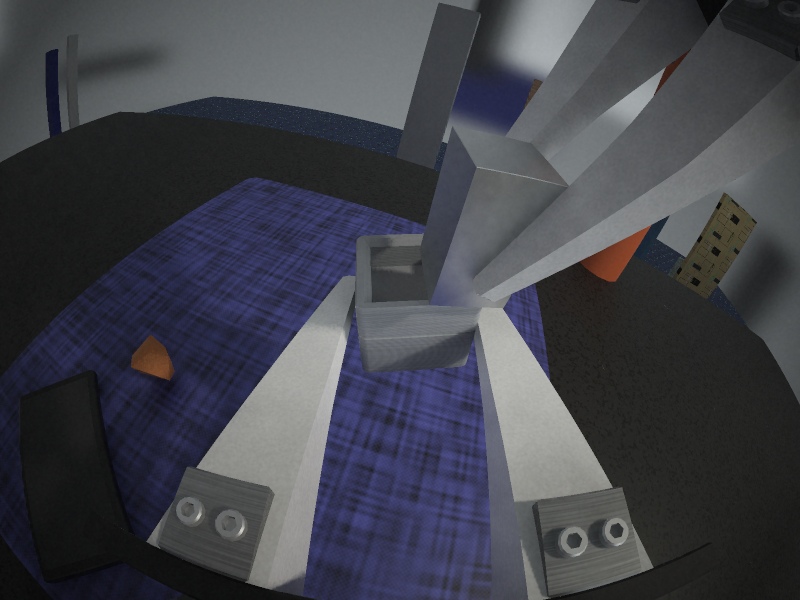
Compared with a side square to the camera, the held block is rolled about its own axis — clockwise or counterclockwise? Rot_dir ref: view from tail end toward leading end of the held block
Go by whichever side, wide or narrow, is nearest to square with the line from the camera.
Counterclockwise

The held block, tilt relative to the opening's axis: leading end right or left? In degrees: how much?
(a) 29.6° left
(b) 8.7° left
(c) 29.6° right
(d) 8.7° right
b

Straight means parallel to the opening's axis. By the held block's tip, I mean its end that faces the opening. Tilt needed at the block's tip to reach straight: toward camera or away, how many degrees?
Toward, 4.4°

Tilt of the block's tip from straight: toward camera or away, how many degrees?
Away, 4.4°

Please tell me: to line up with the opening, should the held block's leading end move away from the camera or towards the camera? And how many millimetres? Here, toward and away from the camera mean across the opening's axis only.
6 mm away

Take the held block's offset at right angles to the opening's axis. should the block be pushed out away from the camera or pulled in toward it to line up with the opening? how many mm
pushed out away from the camera, 6 mm
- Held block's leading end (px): (460, 278)
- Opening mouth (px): (414, 264)
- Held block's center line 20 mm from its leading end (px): (484, 218)
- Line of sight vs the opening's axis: 52.2°
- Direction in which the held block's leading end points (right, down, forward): [-0.16, 0.64, 0.75]
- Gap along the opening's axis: 2 mm
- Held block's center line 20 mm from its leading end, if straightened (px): (471, 212)
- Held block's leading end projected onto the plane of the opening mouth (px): (458, 285)
